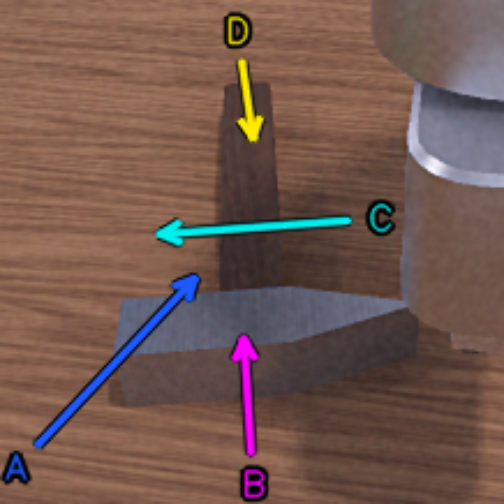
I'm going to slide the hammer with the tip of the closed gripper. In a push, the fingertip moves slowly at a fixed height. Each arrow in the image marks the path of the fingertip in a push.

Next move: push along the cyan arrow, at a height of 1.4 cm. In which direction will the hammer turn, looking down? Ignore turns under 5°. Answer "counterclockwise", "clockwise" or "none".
counterclockwise
